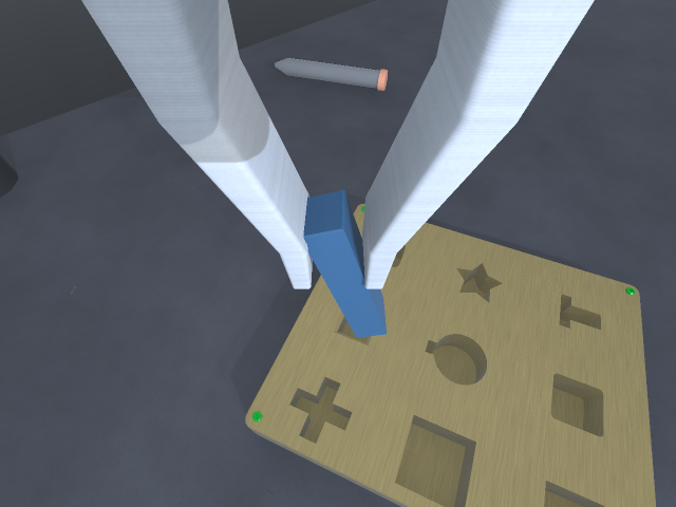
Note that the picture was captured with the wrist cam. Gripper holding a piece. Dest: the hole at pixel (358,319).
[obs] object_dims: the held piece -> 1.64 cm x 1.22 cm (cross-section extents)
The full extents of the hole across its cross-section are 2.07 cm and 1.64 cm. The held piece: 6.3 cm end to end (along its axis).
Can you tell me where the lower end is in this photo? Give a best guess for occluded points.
(370, 318)

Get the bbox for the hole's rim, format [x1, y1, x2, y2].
[337, 298, 379, 341]

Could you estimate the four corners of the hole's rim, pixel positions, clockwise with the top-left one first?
(351, 298), (379, 308), (366, 341), (337, 330)

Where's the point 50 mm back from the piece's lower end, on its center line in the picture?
(336, 241)

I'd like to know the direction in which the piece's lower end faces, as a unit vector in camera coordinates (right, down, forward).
[0.28, 0.61, 0.74]

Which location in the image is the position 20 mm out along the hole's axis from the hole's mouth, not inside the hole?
(360, 302)

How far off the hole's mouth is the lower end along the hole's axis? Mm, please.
43.9 mm

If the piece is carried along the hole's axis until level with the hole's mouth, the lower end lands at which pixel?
(364, 355)

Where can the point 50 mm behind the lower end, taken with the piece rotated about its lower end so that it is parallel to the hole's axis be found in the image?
(383, 245)

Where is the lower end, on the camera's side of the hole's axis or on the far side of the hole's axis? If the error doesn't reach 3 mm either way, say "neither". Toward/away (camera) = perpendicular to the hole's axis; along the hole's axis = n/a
Camera's side

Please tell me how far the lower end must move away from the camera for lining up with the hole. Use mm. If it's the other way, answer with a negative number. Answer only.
19.5

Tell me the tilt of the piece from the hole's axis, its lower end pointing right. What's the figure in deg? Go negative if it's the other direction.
17

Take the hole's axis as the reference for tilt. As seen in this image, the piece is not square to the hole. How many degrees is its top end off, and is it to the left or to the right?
17 degrees, to the left

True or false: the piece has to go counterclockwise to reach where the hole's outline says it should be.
False.

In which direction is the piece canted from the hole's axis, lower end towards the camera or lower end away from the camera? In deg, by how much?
Towards, 1 deg

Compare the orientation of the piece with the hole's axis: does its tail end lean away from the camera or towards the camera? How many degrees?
Away, 1 deg

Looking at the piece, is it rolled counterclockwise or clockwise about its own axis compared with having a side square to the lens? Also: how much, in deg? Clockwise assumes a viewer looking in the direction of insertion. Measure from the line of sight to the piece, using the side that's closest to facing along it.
Clockwise, 19 deg
